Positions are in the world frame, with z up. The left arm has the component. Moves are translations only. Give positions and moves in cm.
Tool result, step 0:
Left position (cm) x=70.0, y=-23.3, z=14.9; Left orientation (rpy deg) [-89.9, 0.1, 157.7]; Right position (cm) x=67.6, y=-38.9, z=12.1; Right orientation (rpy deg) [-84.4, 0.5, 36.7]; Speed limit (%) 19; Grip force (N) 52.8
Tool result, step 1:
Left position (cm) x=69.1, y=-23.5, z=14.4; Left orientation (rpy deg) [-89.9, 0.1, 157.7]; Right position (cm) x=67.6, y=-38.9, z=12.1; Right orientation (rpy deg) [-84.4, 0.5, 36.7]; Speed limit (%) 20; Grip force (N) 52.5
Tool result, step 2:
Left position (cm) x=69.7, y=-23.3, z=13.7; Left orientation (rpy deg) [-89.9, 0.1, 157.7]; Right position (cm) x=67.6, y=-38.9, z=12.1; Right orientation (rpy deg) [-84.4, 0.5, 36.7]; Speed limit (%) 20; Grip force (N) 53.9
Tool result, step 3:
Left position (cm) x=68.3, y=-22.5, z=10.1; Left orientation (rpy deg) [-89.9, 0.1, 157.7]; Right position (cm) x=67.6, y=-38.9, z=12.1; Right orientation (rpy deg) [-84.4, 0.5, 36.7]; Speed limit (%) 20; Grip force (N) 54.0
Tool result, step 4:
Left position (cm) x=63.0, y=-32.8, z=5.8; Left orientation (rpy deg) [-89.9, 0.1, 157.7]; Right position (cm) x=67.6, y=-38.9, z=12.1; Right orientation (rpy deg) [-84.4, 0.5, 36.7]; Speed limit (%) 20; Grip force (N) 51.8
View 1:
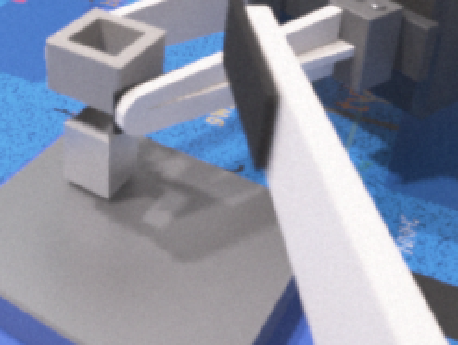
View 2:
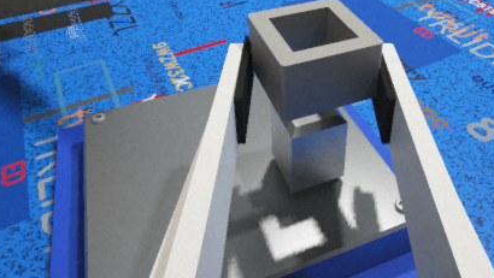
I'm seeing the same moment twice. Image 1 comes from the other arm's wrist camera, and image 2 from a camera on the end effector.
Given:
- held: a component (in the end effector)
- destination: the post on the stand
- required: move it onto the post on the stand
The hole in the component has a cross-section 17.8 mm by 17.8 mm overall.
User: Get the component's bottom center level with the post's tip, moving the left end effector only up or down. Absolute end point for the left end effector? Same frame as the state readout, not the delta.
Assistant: x=63.0, y=-32.8, z=4.7

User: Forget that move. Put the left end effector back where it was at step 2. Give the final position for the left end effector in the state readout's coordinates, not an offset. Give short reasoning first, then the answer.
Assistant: Now at x=63.0, y=-32.8, z=5.8
Move by x=6.7, y=9.5, z=7.9
x: 63.0 + 6.7 = 69.7
y: -32.8 + 9.5 = -23.3
z: 5.8 + 7.9 = 13.7
Final answer: x=69.7, y=-23.3, z=13.7

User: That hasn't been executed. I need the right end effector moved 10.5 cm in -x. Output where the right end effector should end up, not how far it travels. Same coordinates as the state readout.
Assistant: x=57.1, y=-38.9, z=12.1
